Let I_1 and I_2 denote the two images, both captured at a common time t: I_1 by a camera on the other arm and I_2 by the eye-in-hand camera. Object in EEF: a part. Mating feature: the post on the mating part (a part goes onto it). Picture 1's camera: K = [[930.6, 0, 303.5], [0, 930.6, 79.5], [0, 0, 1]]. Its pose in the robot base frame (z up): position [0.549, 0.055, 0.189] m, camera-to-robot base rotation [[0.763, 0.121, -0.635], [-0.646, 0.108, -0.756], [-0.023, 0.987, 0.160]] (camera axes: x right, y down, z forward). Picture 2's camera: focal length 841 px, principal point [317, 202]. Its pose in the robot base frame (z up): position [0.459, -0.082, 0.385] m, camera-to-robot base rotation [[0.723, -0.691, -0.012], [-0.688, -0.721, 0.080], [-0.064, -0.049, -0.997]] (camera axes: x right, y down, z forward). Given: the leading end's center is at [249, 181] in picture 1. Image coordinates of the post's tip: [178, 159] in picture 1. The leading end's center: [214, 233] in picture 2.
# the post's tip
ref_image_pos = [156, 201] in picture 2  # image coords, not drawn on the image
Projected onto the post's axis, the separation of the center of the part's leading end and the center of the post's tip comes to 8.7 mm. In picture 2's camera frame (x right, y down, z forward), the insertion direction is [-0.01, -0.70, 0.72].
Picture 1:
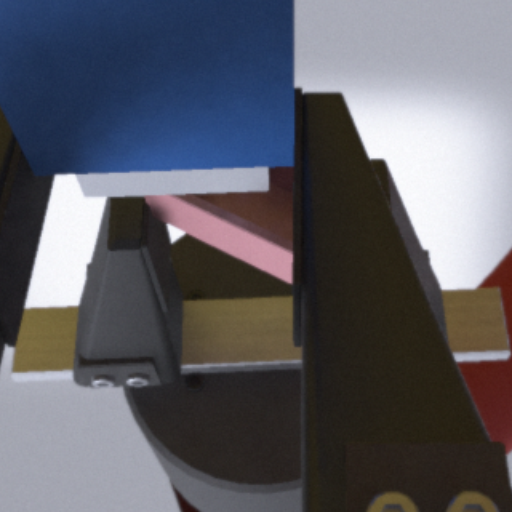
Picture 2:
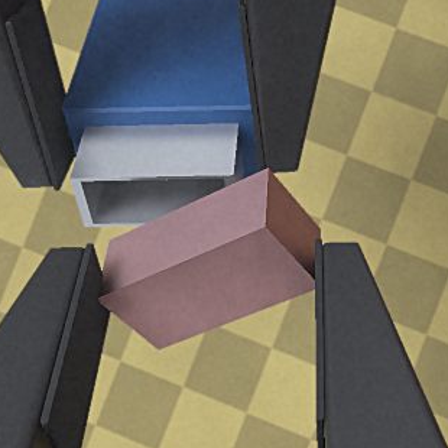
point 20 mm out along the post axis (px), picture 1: [189, 211]
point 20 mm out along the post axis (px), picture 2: [141, 282]
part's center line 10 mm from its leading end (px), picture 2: [209, 275]
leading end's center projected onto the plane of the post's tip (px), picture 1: [247, 158]
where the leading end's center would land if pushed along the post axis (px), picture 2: [218, 199]
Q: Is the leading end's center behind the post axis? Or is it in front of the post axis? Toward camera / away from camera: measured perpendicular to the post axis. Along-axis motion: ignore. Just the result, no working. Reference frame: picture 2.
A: in front
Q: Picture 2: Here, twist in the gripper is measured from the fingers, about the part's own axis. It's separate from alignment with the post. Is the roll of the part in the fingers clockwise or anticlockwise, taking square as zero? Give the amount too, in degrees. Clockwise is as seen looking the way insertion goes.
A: anticlockwise, 29°
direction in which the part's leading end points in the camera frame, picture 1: [0.01, -0.55, -0.83]
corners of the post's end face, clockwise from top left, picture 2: [69, 178], [233, 175], [239, 223], [84, 226]
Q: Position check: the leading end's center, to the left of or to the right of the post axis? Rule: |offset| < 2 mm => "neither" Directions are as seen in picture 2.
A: right
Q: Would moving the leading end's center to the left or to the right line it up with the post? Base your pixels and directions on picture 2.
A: left
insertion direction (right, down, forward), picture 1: [0.01, -0.55, -0.83]
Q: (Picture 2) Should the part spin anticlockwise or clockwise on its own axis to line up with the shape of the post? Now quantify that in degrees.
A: clockwise, 29°
